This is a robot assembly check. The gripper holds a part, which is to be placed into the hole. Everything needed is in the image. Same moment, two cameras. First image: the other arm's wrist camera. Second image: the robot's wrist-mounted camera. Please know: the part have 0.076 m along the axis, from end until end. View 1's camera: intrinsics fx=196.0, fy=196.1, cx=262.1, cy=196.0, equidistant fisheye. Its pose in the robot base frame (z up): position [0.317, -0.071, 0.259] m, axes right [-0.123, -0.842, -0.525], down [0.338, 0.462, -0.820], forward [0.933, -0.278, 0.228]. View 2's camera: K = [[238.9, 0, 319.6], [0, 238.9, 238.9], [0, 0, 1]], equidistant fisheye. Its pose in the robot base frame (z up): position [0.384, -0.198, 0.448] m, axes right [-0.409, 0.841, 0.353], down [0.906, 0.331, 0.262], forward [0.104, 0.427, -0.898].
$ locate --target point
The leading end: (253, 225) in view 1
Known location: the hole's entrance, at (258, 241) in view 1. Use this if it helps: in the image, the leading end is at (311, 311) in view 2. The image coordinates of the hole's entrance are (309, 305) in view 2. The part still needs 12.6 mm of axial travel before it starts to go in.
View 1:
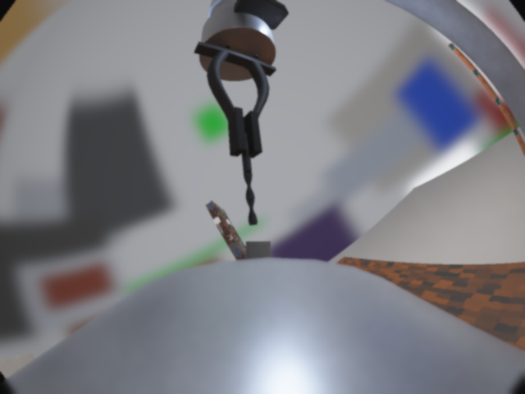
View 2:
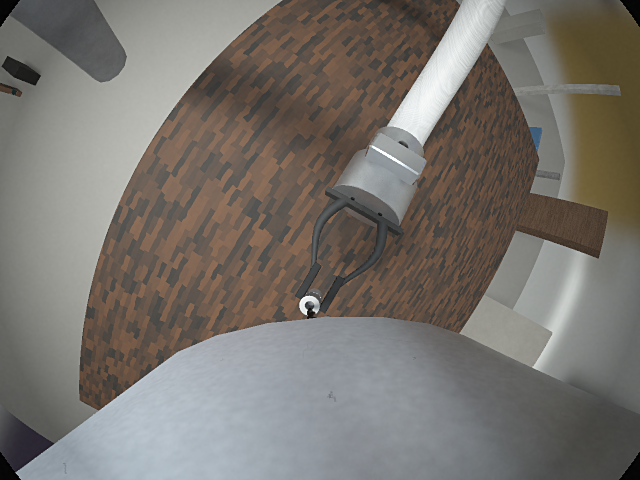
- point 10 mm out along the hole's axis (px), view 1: (258, 228)
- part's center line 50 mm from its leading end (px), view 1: (246, 163)
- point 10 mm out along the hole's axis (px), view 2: (308, 308)
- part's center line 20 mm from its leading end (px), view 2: (311, 317)
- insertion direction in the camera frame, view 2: [0.08, 0.05, 1.00]
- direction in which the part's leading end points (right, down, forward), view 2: [-0.06, 0.06, 1.00]
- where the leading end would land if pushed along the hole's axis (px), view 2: (312, 308)
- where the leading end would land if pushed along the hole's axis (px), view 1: (253, 241)
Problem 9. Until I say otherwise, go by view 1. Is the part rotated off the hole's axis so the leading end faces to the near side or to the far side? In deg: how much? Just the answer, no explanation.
far side, 4°
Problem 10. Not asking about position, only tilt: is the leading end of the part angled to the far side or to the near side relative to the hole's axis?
far side
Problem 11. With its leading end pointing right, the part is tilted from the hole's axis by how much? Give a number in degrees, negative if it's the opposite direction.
6
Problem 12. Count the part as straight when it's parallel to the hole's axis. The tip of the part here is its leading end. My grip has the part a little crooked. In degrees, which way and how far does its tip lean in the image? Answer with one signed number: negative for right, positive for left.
-6°
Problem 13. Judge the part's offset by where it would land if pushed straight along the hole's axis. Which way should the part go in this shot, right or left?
It should go right.
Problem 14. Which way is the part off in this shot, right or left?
It's off to the left.
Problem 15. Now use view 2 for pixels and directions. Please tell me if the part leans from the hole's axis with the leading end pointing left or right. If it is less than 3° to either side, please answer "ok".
left
